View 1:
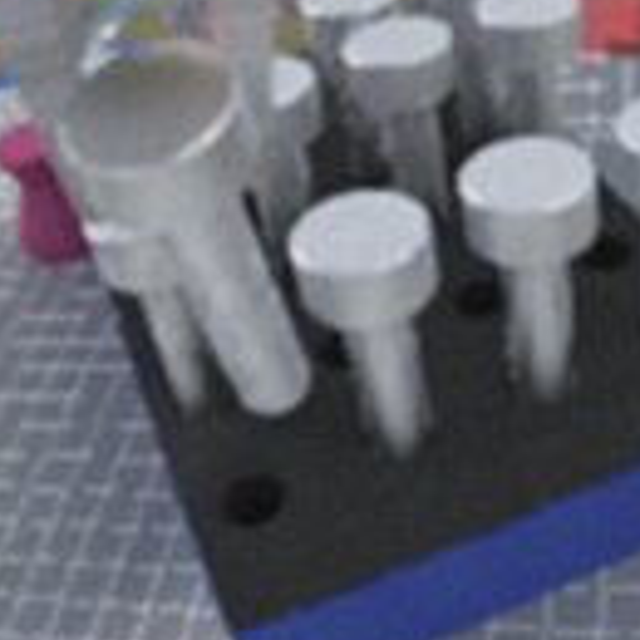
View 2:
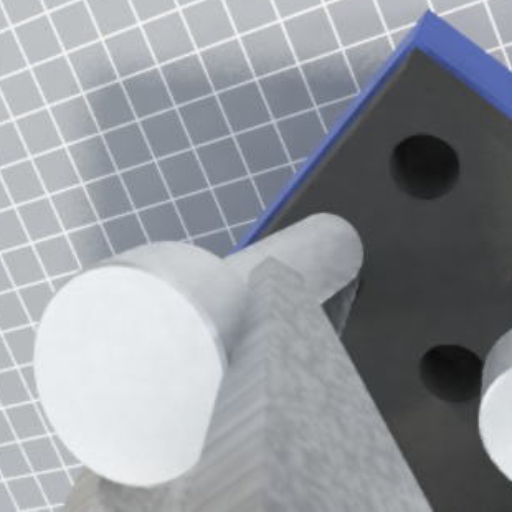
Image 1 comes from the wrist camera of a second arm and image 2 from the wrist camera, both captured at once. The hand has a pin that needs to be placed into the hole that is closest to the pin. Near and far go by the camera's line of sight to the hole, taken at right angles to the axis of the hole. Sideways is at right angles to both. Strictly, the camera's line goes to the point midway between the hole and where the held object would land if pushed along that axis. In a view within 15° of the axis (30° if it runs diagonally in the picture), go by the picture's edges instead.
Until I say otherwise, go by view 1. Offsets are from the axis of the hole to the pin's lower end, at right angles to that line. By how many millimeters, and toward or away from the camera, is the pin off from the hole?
7.4 mm toward the camera.
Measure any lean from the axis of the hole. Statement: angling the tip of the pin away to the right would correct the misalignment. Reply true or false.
false
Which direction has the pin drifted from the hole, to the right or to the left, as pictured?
It has drifted to the right.
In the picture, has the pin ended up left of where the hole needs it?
No
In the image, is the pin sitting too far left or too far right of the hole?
Right
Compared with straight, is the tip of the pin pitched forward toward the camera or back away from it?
The tip is pitched back away from the camera.
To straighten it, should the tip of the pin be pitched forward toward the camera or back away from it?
The tip should be pitched forward toward the camera.
